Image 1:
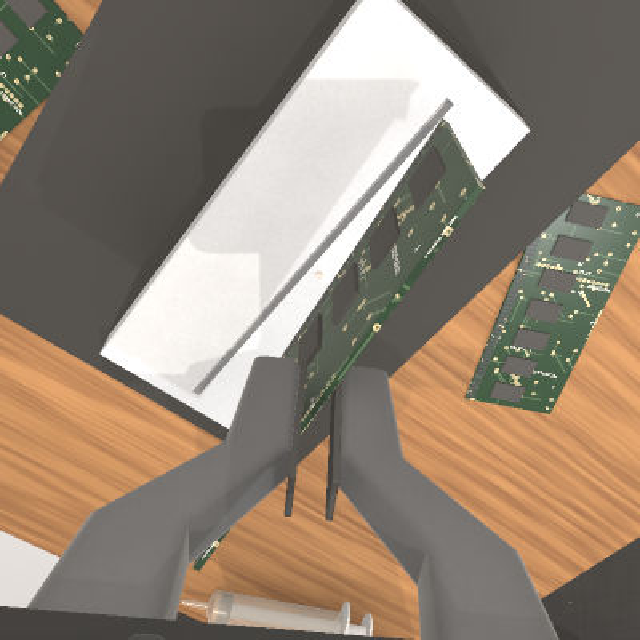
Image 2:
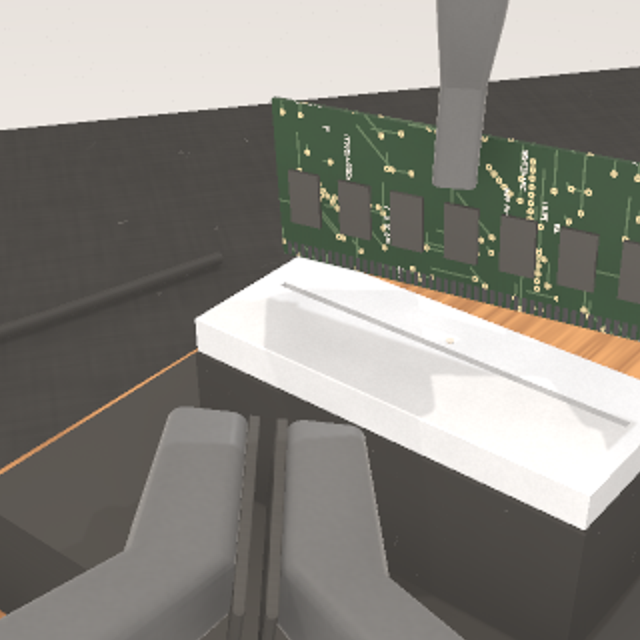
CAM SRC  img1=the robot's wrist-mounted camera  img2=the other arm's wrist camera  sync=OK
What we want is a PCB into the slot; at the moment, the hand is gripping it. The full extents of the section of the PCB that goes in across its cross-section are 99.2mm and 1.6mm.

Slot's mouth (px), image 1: x=306, y=266
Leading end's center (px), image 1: x=317, y=308
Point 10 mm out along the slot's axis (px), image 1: x=304, y=285
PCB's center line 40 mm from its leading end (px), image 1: x=314, y=409
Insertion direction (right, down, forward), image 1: [-0.01, -0.59, 0.81]
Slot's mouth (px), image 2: x=441, y=348
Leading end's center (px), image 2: x=461, y=295
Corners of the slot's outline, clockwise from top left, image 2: x=286, y=288, x=291, y=284, x=622, y=419, x=617, y=423
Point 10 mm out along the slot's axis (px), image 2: x=443, y=312
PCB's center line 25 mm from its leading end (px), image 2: x=462, y=197
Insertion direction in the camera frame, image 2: [0.01, 0.79, 0.62]
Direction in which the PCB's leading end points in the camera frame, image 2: [0.05, 0.80, 0.60]
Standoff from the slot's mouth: 12.8 mm
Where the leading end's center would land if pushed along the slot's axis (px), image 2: x=457, y=341
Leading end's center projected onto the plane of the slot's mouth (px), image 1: x=318, y=282
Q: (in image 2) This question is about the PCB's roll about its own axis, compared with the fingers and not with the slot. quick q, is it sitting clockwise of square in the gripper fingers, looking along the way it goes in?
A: yes
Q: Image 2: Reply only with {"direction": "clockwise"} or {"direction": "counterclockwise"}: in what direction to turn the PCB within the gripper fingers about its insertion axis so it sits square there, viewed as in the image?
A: {"direction": "counterclockwise"}
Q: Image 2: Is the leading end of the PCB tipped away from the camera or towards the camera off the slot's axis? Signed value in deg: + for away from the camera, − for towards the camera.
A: -0.8
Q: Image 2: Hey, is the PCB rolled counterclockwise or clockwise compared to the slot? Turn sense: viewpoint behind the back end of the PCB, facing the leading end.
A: Counterclockwise
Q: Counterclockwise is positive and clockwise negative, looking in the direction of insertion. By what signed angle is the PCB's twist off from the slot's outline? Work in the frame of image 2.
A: +7.1°
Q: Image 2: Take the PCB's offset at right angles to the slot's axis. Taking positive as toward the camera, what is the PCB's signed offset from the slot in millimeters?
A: -3.4 mm
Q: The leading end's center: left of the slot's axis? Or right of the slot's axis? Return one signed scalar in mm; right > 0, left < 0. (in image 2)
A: 3.9
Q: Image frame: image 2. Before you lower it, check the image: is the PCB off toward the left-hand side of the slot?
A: No
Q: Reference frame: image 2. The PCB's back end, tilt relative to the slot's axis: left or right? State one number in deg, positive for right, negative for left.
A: -2.6
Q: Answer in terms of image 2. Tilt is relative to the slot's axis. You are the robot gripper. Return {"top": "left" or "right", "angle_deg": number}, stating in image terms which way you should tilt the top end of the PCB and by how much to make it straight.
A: {"top": "right", "angle_deg": 2.6}
